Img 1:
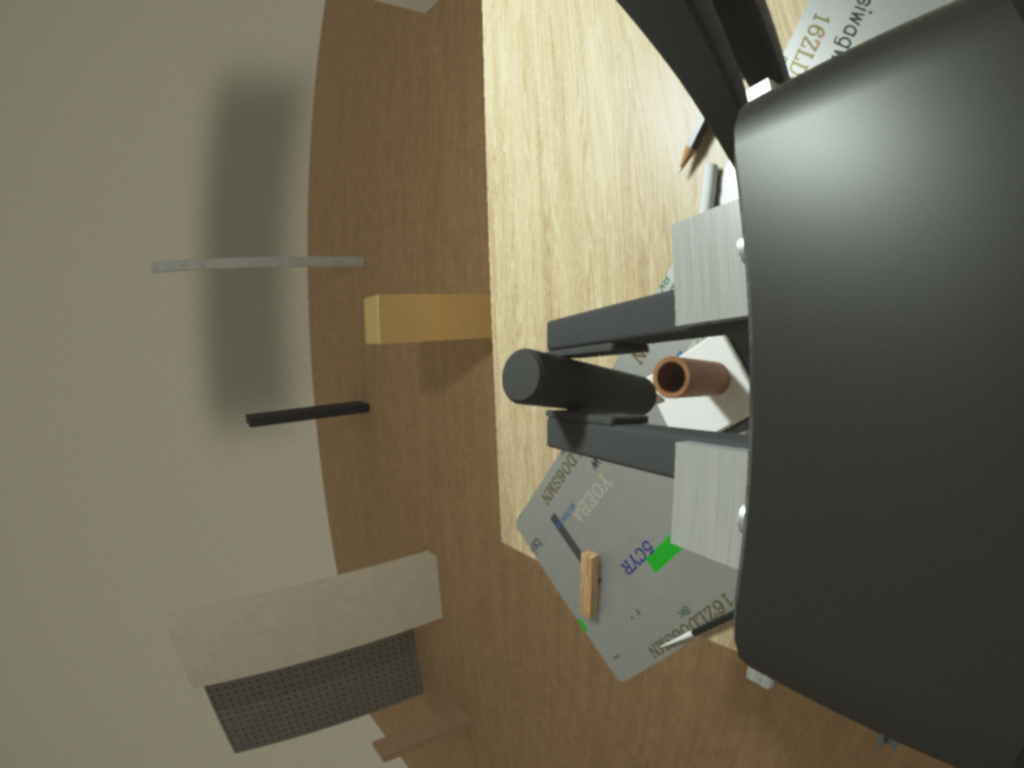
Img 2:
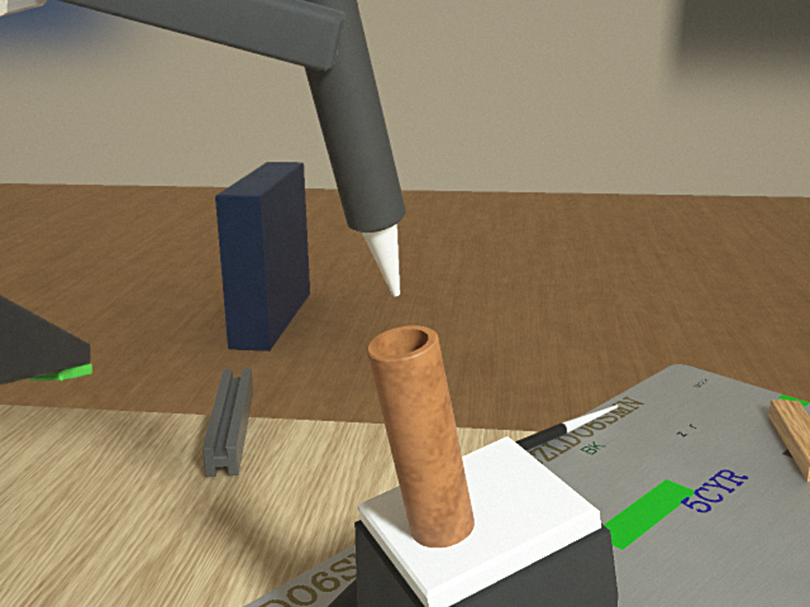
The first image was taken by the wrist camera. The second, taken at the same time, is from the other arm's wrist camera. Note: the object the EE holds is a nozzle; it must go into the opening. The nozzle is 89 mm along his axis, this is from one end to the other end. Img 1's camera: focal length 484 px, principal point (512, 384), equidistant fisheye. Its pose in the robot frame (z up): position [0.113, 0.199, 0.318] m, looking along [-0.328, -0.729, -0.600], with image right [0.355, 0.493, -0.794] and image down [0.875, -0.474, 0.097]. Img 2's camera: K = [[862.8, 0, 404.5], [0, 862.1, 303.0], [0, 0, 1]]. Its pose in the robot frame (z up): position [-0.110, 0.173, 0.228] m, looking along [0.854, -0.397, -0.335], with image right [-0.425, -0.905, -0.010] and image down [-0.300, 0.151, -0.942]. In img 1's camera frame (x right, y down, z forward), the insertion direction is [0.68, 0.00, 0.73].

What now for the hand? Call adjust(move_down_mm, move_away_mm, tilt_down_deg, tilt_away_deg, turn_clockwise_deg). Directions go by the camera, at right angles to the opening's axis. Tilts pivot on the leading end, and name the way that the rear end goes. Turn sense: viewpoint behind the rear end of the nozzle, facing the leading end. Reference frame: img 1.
adjust(-9.4, 0.2, 6, 1, 0)
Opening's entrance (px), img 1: (670, 377)
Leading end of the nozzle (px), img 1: (662, 400)
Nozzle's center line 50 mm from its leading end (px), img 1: (599, 389)
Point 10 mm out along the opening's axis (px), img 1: (661, 377)
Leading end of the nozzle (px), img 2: (396, 294)
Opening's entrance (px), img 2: (402, 341)
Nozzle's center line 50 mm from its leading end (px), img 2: (348, 106)
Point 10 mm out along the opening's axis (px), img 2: (394, 306)
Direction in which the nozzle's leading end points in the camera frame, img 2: [0.21, 0.84, 0.49]
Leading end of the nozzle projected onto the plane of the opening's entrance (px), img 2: (402, 325)
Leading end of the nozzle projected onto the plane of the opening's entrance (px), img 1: (671, 399)
